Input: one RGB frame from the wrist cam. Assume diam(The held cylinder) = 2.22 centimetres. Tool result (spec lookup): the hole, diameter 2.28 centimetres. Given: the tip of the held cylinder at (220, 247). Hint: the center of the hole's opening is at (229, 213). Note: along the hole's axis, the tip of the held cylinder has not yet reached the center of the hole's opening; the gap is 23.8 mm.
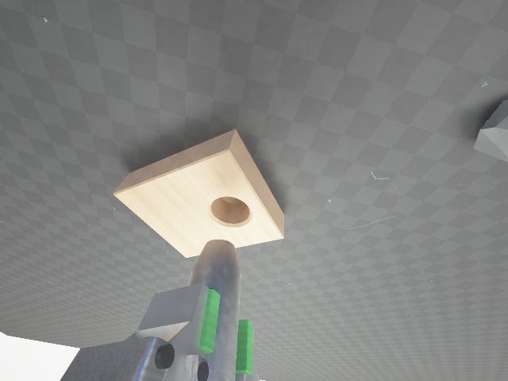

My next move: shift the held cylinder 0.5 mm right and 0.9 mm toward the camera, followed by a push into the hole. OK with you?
No. That move goes the wrong way. Swing the held cylinder's tail end 5° left, pivoting on its tip. Move the held cylinder 0.5 mm right and 0.9 mm away from the camera. Then slide it straight in.
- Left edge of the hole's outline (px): (210, 208)
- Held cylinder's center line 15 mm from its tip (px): (216, 277)
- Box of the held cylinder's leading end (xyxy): [205, 239, 234, 255]
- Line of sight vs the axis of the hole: 49°
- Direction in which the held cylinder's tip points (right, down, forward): [0.02, -0.70, 0.71]
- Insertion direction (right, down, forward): [0.10, -0.67, 0.74]
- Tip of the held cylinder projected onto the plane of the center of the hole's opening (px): (228, 211)
